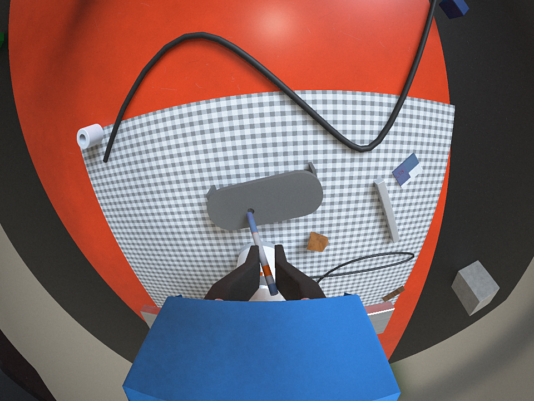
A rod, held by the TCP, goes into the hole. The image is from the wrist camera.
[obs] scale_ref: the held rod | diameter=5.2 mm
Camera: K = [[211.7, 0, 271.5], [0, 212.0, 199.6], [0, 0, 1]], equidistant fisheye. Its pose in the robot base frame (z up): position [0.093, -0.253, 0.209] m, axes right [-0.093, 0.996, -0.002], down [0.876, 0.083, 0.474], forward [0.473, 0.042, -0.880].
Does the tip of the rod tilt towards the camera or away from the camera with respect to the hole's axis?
Towards

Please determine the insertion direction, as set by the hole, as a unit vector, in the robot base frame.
[0.00, 0.00, -1.00]

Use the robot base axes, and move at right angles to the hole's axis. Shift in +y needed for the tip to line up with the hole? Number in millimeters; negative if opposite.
1

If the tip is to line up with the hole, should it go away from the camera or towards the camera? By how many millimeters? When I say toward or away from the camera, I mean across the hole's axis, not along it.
Towards, 1 mm

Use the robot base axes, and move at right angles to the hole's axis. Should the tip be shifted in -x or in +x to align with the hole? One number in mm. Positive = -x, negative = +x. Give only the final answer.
1

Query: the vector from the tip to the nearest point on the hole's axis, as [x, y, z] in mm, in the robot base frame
[-1.2, 1.0, 0.0]

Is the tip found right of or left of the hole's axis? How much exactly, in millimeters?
Left, 1 mm

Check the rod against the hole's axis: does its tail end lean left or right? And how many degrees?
Right, 19°

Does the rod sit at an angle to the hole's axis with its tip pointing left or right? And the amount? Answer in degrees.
Left, 19°

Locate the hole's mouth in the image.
(250, 211)

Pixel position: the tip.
(249, 214)

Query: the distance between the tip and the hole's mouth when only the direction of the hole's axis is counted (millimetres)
3 mm

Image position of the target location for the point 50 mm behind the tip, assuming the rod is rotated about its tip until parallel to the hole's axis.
(242, 256)

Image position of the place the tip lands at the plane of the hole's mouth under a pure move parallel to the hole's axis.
(249, 212)
